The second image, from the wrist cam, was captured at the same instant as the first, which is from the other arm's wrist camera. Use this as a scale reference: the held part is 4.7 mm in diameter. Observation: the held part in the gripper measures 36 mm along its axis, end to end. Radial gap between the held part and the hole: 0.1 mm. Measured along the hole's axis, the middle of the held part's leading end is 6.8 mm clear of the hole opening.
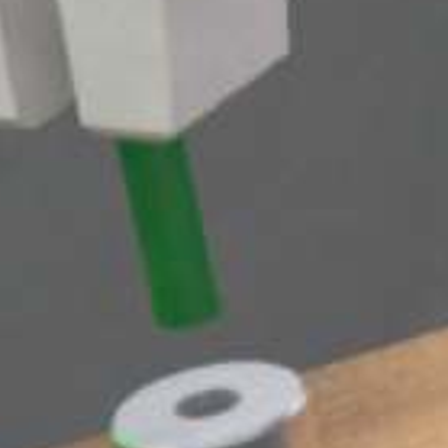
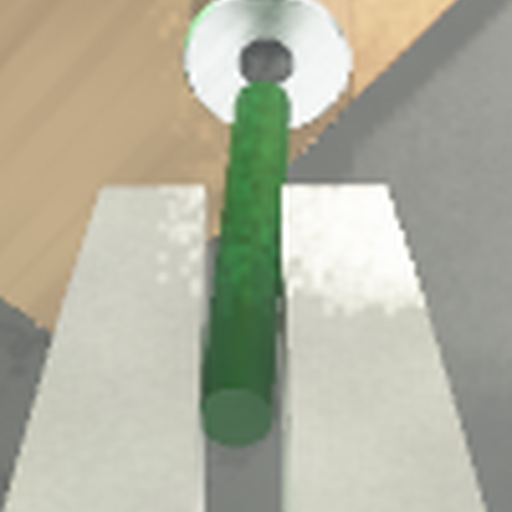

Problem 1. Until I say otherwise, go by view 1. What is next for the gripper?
It's lined up and straight, so guide it straight in.
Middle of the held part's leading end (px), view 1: [189, 315]
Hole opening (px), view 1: [207, 403]
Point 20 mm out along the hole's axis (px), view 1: [149, 140]
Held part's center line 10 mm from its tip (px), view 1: [159, 183]
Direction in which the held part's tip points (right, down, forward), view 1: [0.20, 0.91, 0.37]
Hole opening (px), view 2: [266, 63]
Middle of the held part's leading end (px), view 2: [262, 105]
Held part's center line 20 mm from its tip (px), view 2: [249, 257]
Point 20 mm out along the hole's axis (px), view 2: [254, 202]
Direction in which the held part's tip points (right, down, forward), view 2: [0.04, -0.40, 0.91]
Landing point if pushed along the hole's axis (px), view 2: [266, 62]
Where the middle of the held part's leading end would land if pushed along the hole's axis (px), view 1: [208, 403]

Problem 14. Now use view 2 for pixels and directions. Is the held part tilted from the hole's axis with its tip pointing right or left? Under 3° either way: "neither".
neither
